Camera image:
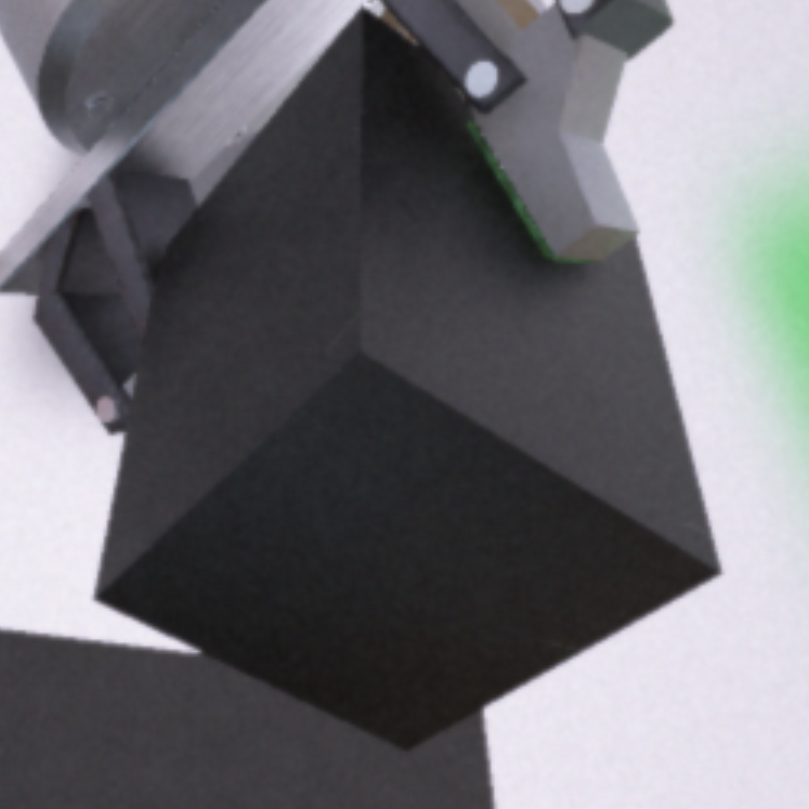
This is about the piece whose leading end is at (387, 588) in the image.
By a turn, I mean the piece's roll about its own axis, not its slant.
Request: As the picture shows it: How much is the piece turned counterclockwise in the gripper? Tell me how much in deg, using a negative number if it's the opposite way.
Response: 6

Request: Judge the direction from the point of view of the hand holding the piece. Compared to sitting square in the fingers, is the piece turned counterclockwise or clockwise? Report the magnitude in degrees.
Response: 6 degrees clockwise

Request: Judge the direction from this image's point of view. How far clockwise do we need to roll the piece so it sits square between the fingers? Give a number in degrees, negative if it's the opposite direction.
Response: 6

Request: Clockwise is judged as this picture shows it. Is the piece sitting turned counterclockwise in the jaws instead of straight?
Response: Yes
